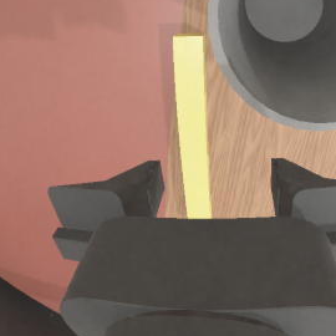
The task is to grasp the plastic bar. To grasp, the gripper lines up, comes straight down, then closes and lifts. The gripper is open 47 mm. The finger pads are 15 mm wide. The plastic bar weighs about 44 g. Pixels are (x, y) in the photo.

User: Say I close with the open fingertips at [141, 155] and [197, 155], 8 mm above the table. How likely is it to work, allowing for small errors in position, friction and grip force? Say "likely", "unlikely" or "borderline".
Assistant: unlikely
